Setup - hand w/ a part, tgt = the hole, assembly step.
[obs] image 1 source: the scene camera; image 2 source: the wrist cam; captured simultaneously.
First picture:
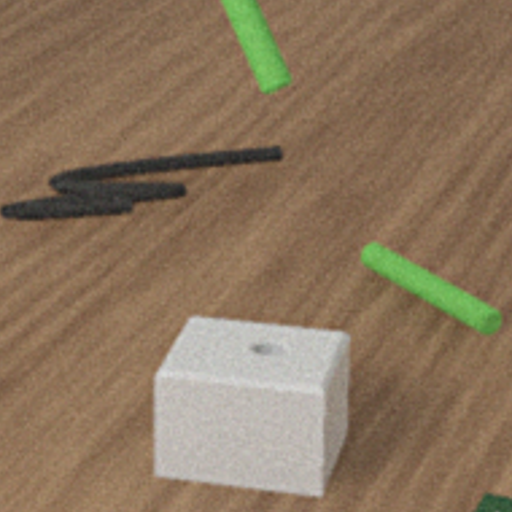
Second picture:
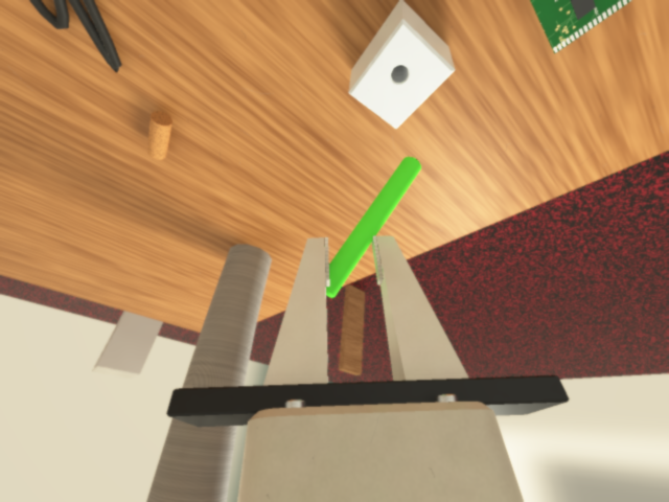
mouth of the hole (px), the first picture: (269, 347)
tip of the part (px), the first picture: (278, 89)
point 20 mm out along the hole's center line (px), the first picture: (270, 278)
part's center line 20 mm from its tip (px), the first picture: (247, 19)
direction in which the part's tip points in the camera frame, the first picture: [0.40, 0.91, -0.13]
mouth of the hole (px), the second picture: (399, 74)
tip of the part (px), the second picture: (413, 162)
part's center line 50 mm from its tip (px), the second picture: (346, 259)
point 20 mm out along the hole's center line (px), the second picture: (400, 93)
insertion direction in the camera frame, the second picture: [0.11, -0.82, 0.56]
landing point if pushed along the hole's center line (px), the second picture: (406, 75)
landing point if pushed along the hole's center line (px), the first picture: (273, 352)
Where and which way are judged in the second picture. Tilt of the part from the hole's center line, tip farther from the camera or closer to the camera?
closer
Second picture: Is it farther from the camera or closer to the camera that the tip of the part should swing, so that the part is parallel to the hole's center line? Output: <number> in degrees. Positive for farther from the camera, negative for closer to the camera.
8.3
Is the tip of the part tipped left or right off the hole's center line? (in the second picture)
right
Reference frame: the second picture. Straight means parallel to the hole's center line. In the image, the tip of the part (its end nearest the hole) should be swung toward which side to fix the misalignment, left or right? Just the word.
left
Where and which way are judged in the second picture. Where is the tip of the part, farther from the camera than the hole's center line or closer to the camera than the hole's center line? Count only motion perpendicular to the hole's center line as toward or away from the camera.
farther
